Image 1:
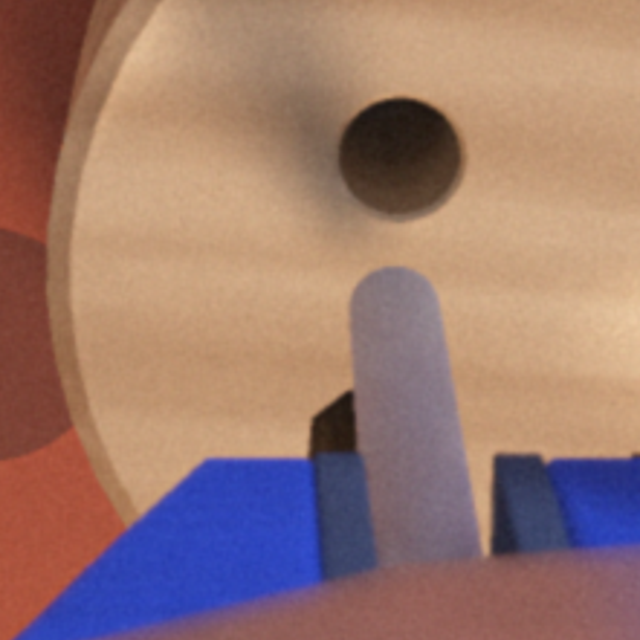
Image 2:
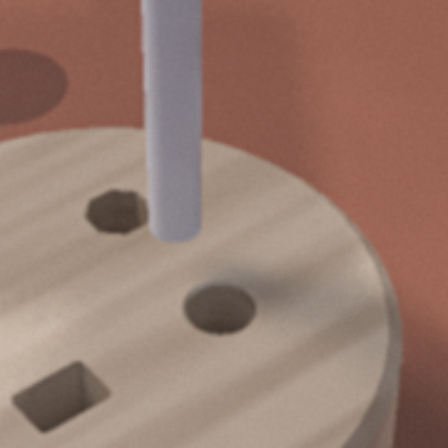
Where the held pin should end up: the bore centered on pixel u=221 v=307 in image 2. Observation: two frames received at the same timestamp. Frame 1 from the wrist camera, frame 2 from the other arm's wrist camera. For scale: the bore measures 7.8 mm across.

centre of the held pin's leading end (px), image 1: (394, 309)
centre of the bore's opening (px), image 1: (399, 157)
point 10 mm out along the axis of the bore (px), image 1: (409, 204)
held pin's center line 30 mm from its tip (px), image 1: (417, 497)
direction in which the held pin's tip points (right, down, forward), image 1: [0.02, -0.26, 0.96]
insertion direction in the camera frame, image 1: [0.00, -0.27, 0.96]
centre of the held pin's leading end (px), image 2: (175, 225)
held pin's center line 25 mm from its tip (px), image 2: (172, 36)
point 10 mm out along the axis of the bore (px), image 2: (220, 240)
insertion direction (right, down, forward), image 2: [-0.01, 0.67, 0.74]
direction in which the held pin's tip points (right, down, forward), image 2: [-0.03, 0.68, 0.73]
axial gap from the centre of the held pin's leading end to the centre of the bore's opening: 7 mm
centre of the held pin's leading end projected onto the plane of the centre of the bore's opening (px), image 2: (177, 267)
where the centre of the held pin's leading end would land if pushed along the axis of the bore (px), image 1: (388, 276)
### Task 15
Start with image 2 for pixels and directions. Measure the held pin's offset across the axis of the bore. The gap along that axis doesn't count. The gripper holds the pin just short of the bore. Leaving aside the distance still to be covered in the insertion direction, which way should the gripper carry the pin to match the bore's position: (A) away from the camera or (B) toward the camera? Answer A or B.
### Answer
B
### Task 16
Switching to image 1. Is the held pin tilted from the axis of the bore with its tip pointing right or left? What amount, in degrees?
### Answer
right, 1 degree
